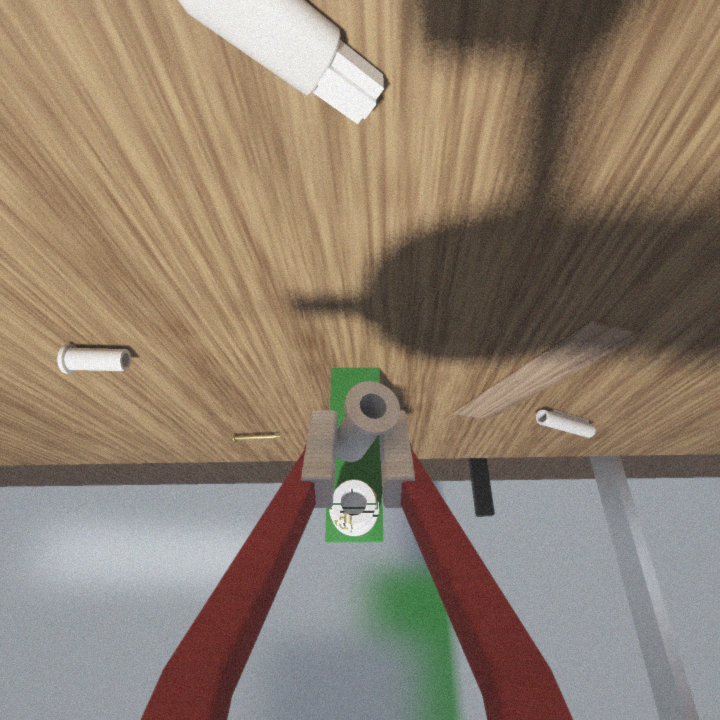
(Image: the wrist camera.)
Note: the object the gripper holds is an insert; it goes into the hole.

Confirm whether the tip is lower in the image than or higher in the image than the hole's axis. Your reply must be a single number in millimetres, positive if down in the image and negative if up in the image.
-8.2
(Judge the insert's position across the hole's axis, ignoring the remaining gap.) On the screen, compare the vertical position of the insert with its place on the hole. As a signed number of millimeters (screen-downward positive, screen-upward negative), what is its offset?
-8.2 mm
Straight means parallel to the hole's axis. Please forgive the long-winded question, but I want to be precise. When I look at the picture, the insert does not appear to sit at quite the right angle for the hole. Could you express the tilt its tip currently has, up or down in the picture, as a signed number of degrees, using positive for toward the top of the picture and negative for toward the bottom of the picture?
-4°
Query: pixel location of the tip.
(349, 445)
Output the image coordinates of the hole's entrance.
(353, 501)
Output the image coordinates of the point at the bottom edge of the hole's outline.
(353, 515)
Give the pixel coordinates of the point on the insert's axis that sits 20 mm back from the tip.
(363, 422)
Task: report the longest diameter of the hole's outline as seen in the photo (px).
27
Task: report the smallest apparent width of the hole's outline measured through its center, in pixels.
26
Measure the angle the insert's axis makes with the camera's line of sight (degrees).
25
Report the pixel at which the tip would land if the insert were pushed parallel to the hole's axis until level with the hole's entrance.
(352, 484)
